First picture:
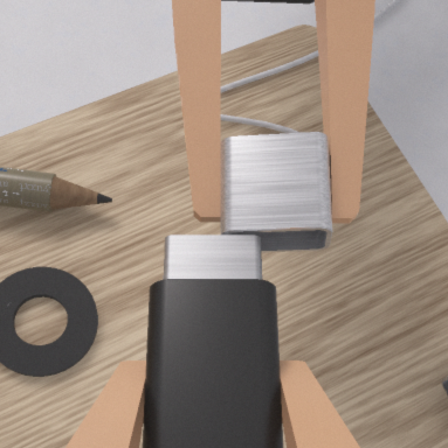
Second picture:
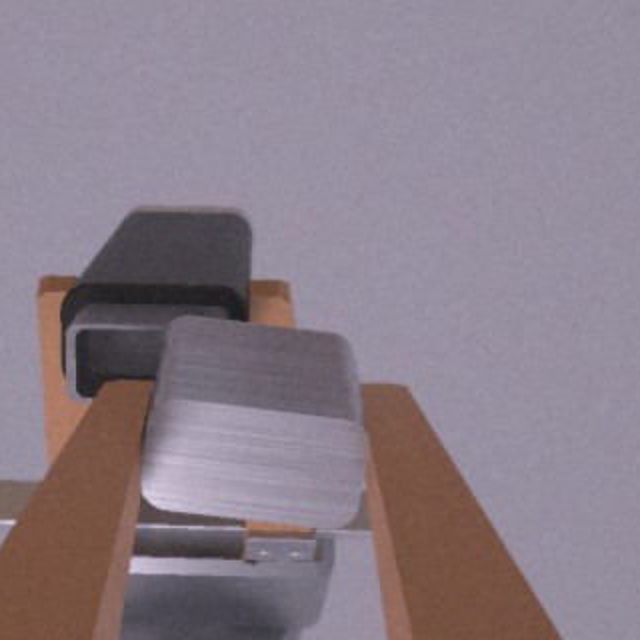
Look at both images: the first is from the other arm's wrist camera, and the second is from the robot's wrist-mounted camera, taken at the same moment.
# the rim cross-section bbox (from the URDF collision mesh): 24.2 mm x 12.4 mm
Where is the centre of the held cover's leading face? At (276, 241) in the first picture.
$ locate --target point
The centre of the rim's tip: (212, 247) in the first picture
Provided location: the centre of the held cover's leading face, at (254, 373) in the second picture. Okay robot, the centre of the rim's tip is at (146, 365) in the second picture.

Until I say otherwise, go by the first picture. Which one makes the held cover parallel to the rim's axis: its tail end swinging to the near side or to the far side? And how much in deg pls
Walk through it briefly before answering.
Leading end at (276, 241)
20 mm back along its center line: (274, 170)
If it were straight, that would be at (273, 177)
The difference has a component of 7.8 px to the near side
At about 2.28 px/mm, that's 7.8 / 2.28 = 3.4 mm
Its tail end leans asin(3.4 / 20) = 10° that way, so its leading end points to the far side
Answer: 10 deg to the far side
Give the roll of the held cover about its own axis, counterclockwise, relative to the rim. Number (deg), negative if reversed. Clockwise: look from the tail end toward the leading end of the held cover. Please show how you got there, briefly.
Across its leading end, its midline runs from (222, 243) to (331, 239)
Matched to the rim, that would run from (221, 241) to (330, 241)
So it's rolled about 6° clockwise
Answer: -6
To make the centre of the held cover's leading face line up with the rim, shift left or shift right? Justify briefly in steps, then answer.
Leading end at (276, 241), rim at (212, 247)
Gap along the axis ≈ 1.7 mm
Pushed straight on, it lands at (276, 247)
Its miss has a component of 63.7 px right
Scale that way ≈ 3.9 px/mm
Offset = 63.7 / 3.9 = 16.3 mm
Answer: Left
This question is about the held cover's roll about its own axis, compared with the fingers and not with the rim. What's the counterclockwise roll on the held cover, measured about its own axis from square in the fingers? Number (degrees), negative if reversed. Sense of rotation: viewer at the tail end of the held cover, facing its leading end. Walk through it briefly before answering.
Across its leading end, its midline runs from (222, 243) to (331, 239)
Square in the fingers, that would run from (221, 241) to (330, 241)
So it's rolled about 7° clockwise
Answer: -7
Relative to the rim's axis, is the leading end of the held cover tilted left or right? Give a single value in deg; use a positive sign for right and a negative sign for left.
-1
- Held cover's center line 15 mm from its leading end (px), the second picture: (254, 422)
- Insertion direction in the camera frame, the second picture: [0.03, -0.22, 0.97]
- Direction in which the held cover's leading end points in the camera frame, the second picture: [0.03, -0.39, 0.92]
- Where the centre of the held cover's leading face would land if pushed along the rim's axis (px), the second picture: (254, 369)
